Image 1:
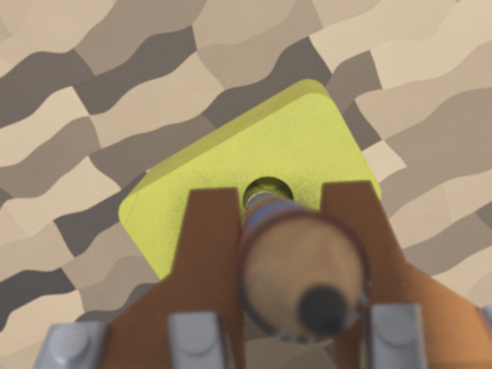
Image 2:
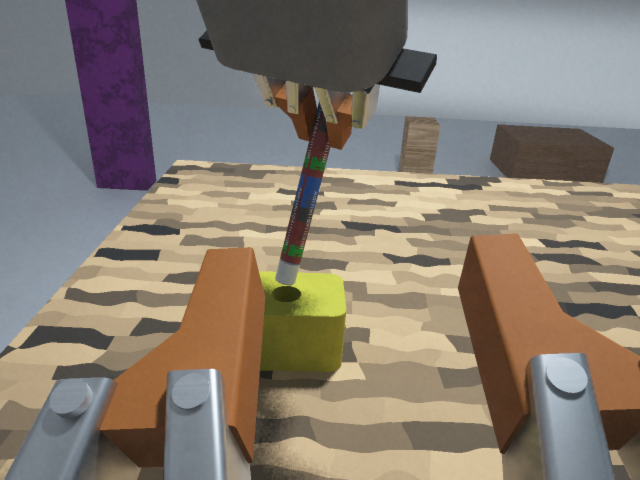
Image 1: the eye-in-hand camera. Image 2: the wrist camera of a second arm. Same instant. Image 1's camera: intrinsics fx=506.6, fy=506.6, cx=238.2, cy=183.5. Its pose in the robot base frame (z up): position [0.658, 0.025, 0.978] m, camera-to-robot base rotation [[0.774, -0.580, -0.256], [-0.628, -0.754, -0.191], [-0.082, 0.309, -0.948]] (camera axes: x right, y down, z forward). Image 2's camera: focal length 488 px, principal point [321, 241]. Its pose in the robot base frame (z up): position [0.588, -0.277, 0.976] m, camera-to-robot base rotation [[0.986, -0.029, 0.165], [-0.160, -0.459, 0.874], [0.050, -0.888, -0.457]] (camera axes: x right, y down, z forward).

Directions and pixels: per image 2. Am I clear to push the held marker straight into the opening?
Not yet. Swing the held marker's rear end 13° left and 14° towards the camera, pivoting on its leading end. Then guide it straight in.
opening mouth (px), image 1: [268, 200]
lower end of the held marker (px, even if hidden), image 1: [264, 210]
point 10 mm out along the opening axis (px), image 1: [267, 210]
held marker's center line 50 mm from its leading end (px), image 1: [270, 220]
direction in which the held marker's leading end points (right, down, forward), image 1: [0.02, 0.00, 1.00]
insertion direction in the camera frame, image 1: [0.08, -0.31, 0.95]
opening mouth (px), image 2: [286, 293]
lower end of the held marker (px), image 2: [284, 282]
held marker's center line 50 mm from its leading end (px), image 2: [304, 204]
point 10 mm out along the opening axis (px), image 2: [286, 280]
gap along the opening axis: 8 mm
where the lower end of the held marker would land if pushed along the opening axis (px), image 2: [284, 293]
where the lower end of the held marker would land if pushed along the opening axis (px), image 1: [265, 201]
